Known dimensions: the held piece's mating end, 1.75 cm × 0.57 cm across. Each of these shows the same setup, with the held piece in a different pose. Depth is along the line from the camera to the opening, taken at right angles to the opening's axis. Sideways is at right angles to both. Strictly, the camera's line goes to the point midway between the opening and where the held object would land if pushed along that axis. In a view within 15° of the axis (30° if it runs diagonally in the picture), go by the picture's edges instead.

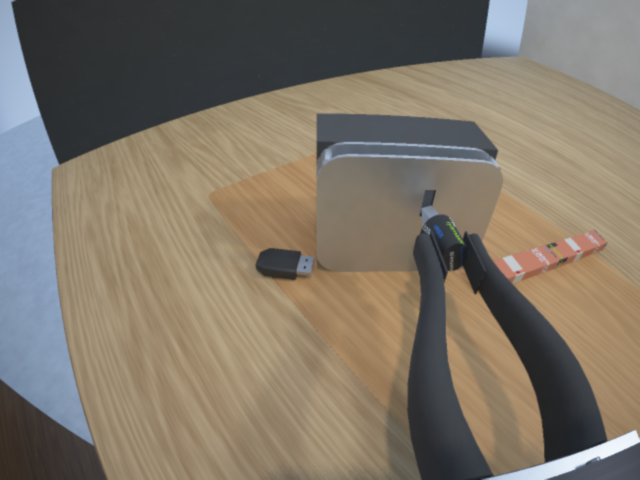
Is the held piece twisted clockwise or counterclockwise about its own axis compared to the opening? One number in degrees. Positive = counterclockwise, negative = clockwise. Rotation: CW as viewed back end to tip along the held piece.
13
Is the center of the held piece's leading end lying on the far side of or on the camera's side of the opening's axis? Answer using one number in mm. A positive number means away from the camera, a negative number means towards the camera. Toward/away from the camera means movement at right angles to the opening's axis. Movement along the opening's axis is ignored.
3
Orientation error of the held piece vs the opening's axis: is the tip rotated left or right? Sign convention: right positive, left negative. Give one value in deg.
-11
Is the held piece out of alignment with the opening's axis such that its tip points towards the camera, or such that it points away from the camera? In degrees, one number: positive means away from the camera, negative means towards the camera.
4
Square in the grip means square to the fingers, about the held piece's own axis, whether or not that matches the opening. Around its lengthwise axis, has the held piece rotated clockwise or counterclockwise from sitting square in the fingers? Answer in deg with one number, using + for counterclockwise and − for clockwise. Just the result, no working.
13
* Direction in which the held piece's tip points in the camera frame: [-0.15, -0.55, 0.82]

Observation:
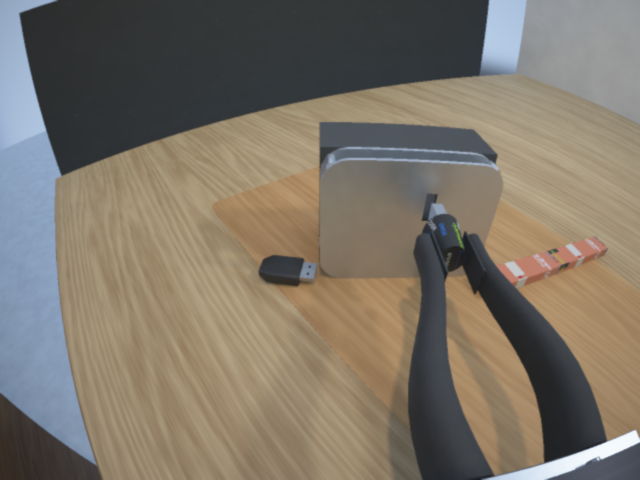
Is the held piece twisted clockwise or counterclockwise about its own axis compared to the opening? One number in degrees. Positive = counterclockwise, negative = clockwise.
0
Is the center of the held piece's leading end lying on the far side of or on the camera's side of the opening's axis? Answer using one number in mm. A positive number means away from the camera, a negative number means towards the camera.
0
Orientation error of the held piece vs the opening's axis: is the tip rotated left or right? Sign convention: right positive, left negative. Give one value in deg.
0
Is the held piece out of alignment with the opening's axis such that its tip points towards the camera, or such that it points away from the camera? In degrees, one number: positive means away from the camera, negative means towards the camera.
0
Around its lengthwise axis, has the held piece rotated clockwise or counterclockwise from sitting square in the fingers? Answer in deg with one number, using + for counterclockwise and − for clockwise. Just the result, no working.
0
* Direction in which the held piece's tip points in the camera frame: [0.00, -0.63, 0.78]

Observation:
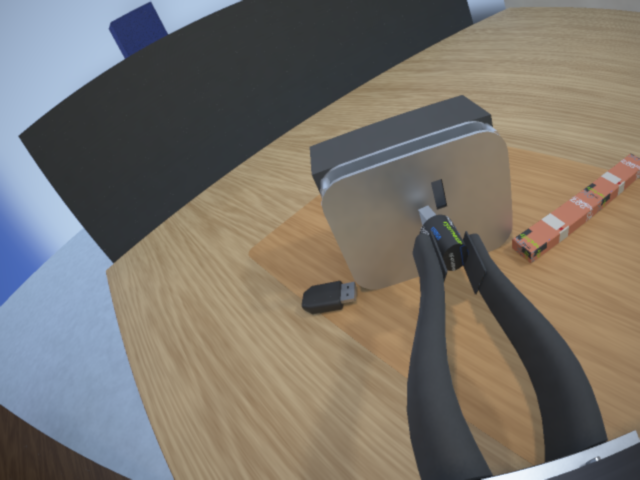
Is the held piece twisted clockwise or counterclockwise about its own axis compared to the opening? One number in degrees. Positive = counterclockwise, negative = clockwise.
0
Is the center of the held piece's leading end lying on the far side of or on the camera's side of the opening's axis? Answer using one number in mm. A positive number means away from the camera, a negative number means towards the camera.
7
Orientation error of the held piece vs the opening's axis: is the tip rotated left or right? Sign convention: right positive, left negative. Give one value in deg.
-8
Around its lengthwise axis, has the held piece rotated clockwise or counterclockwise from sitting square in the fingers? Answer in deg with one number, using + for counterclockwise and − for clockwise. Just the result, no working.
22
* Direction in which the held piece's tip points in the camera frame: [-0.17, -0.55, 0.81]
